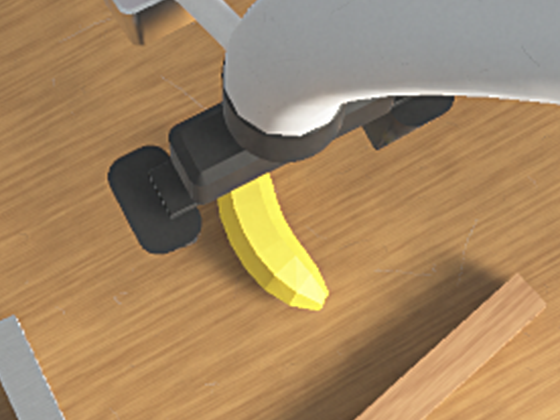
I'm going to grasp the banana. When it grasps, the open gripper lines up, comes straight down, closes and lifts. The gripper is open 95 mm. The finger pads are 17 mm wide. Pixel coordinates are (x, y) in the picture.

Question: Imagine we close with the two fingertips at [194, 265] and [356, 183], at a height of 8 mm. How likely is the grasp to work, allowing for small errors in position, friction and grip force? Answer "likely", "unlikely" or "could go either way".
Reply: likely
